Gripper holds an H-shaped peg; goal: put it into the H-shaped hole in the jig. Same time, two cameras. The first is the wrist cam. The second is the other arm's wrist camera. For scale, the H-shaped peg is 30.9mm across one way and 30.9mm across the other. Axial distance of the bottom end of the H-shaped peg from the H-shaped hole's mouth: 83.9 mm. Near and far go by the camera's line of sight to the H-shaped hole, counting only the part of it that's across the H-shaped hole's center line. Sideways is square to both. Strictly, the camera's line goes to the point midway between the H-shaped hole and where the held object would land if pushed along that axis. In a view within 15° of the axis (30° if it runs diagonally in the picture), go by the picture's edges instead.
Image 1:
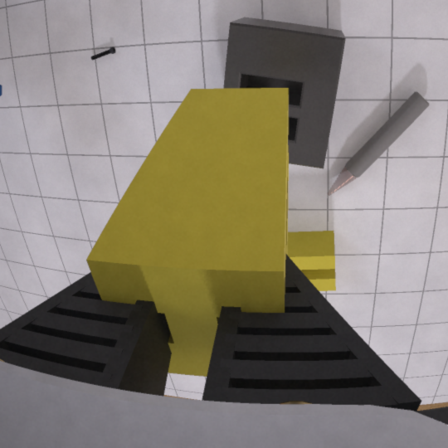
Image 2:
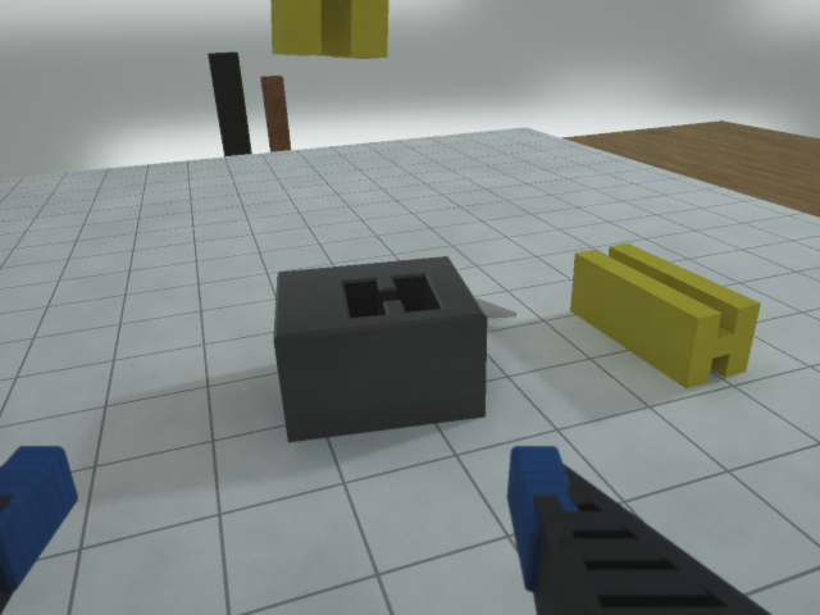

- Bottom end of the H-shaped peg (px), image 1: [241, 132]
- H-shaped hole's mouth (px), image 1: [268, 108]
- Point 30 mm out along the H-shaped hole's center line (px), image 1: [260, 126]
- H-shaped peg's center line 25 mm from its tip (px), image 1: [231, 172]
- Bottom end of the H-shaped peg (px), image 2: [327, 55]
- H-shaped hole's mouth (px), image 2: [390, 293]
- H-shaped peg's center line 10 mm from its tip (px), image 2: [326, 20]
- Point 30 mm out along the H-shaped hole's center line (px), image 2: [386, 216]
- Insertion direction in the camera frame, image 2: [0.04, 0.90, 0.43]
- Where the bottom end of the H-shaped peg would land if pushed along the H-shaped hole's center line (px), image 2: [347, 298]
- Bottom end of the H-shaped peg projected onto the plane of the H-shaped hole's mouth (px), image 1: [270, 79]
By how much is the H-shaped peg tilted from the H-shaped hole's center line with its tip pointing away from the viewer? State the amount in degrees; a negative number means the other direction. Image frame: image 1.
-4
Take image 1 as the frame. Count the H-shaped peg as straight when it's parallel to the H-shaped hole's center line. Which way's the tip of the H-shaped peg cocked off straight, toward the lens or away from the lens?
Toward
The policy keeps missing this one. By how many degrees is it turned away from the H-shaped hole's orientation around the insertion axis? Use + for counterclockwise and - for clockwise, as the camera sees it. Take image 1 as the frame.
7°
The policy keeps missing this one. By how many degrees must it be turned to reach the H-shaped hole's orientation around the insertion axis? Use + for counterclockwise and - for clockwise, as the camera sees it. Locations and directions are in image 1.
-7°
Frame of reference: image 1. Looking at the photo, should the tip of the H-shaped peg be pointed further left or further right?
It should be pointed further right.
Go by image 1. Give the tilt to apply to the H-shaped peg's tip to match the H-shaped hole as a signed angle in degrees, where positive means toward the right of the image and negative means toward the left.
+6°
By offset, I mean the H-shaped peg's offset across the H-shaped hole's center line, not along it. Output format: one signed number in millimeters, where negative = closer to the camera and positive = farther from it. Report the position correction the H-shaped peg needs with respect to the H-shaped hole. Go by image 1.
15.1
